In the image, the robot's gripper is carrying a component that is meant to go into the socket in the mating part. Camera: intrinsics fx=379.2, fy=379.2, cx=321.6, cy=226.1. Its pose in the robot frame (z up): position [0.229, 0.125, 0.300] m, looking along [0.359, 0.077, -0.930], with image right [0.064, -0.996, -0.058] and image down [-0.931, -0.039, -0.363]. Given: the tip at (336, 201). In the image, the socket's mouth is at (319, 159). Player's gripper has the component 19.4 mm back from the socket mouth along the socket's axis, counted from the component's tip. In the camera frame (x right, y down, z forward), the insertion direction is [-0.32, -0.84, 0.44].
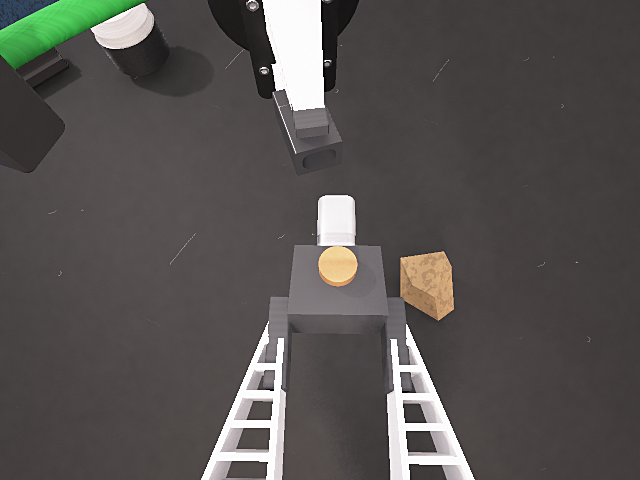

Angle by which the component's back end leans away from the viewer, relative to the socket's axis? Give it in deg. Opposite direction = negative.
-5.3
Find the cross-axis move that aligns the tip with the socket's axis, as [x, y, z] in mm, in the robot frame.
[0.0, 0.0, 0.2]
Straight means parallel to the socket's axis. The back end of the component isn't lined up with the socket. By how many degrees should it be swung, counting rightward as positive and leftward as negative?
+18.5°
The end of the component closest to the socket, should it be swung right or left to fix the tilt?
It should be swung left.
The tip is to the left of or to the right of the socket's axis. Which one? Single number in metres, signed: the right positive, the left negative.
-0.0001
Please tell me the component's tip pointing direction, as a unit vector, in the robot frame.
[0.99, 0.06, -0.12]
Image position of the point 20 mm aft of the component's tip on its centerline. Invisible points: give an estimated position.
(336, 253)
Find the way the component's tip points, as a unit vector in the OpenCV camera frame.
[0.02, -0.88, 0.47]
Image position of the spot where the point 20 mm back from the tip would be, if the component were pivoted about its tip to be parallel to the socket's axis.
(356, 250)
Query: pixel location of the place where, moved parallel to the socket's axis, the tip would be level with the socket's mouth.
(319, 159)
